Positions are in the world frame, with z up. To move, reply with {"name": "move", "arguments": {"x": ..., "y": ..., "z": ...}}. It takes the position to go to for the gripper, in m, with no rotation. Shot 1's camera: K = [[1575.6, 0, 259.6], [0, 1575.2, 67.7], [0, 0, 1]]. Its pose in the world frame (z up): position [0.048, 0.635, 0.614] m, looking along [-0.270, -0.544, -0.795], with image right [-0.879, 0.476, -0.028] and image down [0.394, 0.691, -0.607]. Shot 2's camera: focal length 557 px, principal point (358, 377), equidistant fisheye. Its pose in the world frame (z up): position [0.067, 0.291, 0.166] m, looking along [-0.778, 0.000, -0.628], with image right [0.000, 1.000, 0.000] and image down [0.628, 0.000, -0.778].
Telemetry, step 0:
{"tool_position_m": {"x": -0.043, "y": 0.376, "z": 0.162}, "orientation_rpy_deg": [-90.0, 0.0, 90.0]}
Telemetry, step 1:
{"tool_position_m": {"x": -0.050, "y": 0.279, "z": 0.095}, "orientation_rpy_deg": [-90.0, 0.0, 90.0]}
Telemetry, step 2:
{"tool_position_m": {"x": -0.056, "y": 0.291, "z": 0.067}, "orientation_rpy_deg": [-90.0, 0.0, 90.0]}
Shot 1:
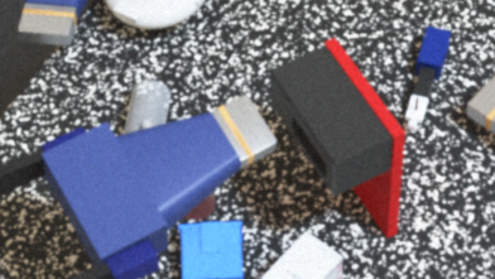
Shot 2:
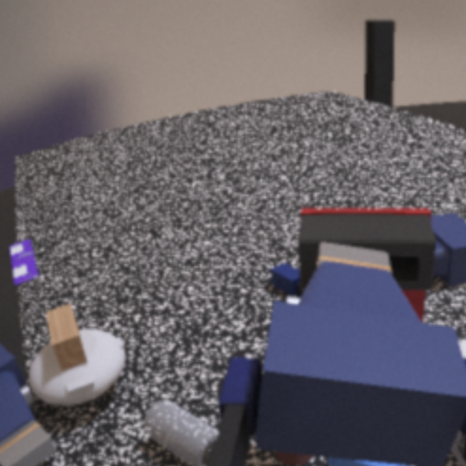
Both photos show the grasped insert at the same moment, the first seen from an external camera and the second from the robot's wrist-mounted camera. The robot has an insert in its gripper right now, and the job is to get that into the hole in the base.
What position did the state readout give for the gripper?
{"x": -0.056, "y": 0.291, "z": 0.067}
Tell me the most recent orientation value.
[-90.0, 0.0, 90.0]
